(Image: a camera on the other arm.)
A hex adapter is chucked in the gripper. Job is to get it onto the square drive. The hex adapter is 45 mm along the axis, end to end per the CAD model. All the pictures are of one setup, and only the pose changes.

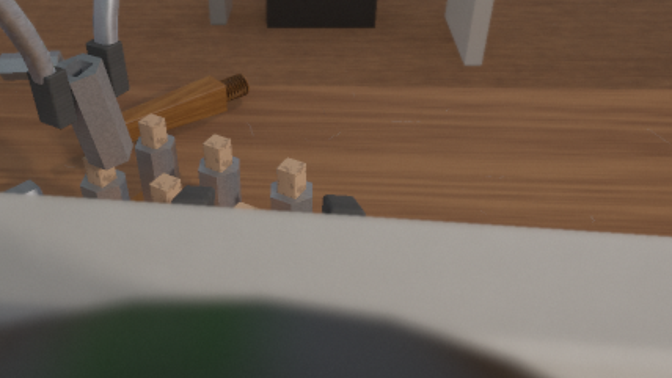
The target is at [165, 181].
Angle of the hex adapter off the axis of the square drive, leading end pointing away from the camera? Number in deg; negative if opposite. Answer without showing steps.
+7

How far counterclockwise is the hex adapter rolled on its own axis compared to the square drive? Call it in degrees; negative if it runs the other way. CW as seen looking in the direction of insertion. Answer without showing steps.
0

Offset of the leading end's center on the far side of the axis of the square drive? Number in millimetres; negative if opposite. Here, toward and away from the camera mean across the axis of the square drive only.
+25.1

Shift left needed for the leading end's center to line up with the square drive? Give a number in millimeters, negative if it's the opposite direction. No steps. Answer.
-20.1
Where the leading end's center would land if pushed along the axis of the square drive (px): [112, 158]

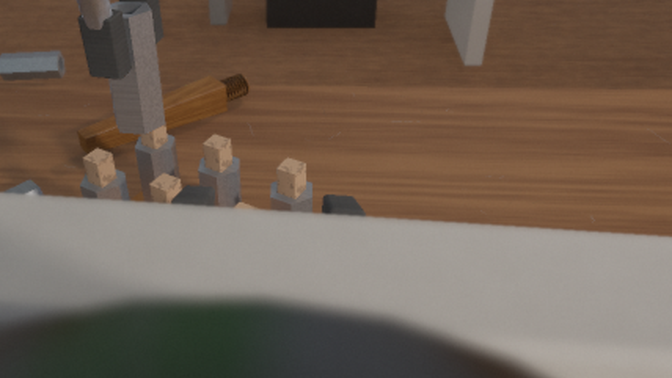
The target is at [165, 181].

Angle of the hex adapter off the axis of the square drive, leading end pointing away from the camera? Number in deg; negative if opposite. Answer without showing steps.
-2

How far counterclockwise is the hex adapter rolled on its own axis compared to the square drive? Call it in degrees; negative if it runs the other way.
+22

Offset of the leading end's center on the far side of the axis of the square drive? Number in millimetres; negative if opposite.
+5.6

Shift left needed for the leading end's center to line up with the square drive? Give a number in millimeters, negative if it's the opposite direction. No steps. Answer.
-6.0
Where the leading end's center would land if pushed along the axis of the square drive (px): [149, 176]

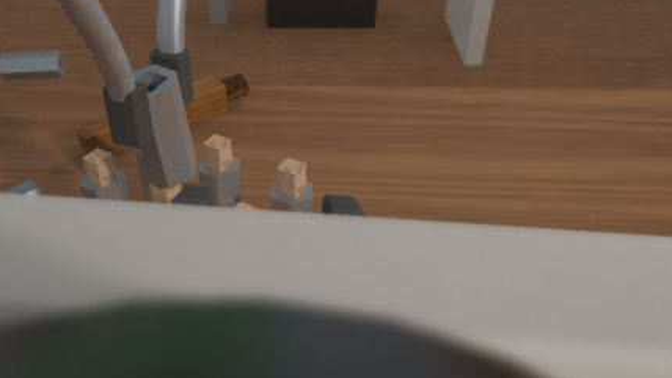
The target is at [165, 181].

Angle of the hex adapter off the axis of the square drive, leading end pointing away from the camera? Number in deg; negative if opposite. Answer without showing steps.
+9

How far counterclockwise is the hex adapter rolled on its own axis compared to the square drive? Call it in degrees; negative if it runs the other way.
-2

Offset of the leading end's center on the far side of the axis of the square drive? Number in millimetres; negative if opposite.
+0.7

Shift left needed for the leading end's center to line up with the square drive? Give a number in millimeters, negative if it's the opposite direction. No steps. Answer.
+4.2
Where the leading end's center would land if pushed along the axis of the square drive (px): [174, 179]
